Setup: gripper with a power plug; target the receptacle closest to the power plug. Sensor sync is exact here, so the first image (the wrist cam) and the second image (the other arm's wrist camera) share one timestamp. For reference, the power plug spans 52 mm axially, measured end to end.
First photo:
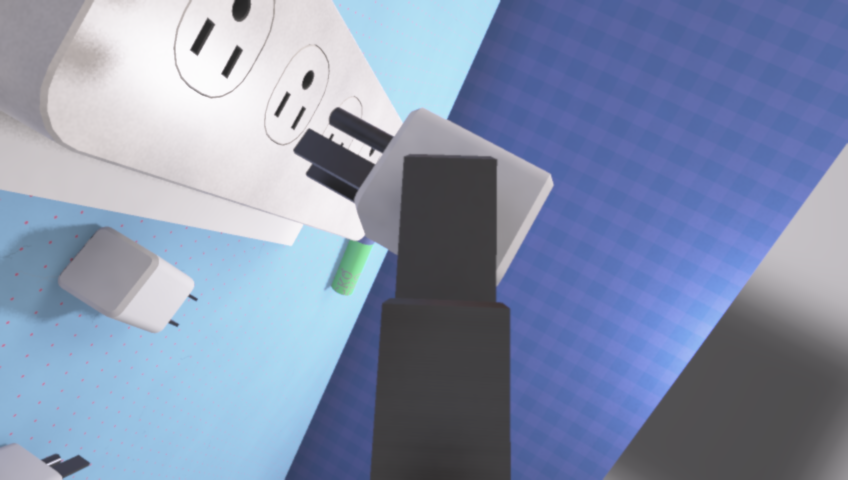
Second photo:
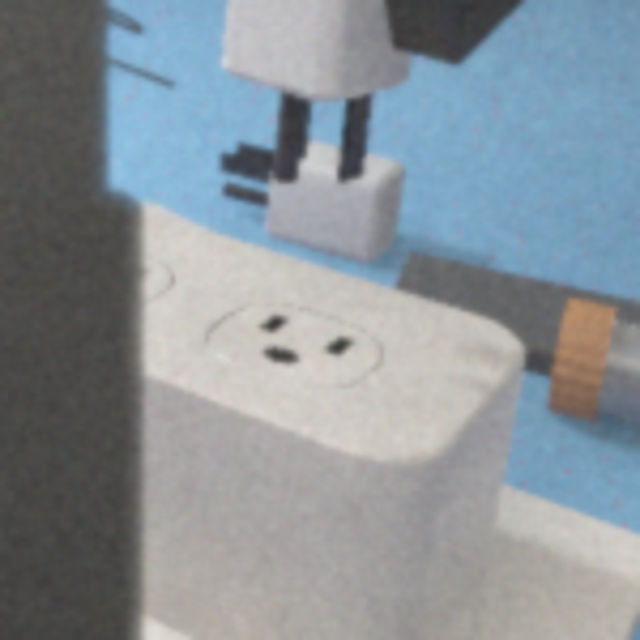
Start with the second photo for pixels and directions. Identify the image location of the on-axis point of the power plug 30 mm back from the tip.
(320, 17)
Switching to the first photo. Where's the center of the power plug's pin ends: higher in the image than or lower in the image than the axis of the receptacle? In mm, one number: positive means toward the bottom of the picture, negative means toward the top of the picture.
+12
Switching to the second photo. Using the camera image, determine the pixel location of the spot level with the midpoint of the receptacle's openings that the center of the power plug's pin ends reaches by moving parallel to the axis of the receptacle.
(286, 313)
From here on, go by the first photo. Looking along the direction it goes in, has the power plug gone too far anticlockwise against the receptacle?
No
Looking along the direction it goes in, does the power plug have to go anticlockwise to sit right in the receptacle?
Yes
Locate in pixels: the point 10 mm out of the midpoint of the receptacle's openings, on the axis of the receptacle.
(265, 48)
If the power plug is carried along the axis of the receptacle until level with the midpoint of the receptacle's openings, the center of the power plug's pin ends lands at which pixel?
(220, 83)
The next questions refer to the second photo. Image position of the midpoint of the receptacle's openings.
(295, 344)
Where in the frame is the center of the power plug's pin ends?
(304, 175)
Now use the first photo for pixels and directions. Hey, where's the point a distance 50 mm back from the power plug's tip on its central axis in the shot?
(512, 241)
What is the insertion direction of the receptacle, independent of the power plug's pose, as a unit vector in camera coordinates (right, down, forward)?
[-0.87, -0.47, 0.16]
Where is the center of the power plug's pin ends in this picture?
(319, 135)
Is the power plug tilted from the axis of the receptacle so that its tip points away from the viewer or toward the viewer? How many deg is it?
toward, 1°
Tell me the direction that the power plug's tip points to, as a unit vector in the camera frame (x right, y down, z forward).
[-0.86, -0.49, 0.13]
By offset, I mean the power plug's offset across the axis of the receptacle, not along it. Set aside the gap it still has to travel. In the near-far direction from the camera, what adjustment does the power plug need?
Move it nearer the camera.
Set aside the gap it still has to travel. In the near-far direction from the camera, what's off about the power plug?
It's too far from the camera.
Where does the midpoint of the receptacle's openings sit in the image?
(229, 30)
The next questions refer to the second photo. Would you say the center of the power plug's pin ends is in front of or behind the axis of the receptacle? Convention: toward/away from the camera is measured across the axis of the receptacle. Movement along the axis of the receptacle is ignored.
behind
